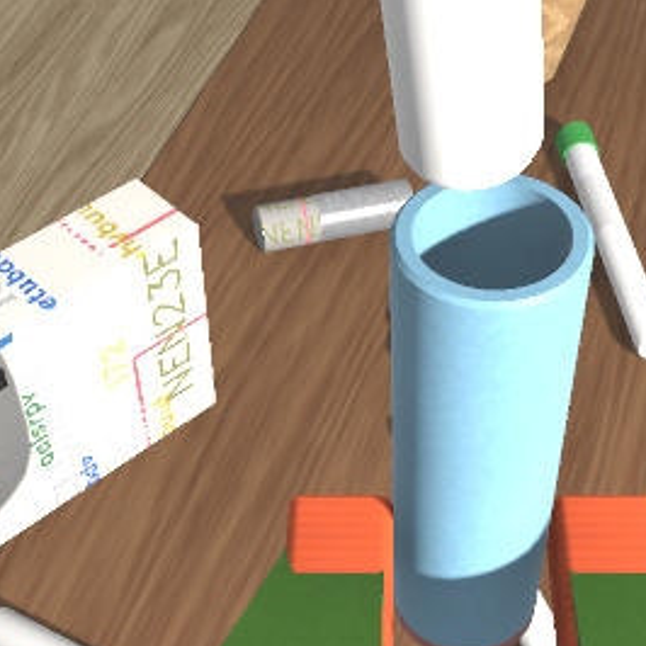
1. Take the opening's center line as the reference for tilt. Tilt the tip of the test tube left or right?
Left
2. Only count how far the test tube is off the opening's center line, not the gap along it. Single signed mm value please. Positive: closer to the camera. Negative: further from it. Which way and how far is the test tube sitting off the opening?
-8
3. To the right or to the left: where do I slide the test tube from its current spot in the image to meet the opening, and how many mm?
To the right, 2 mm
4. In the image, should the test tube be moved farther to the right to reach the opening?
Yes
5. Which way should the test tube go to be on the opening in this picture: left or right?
right
